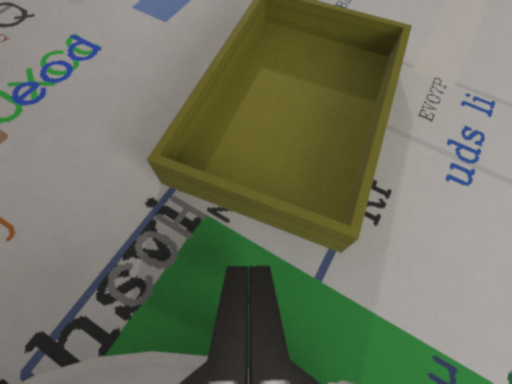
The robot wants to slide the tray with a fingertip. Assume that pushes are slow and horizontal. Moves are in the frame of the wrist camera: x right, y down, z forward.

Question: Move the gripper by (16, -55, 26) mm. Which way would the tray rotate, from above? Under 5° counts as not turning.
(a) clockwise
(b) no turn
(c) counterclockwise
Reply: b

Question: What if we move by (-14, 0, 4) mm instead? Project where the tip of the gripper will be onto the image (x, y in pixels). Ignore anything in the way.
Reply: (213, 280)

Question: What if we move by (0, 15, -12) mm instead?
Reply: (247, 338)

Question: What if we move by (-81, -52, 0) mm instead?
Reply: (38, 147)

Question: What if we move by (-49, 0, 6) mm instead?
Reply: (128, 278)
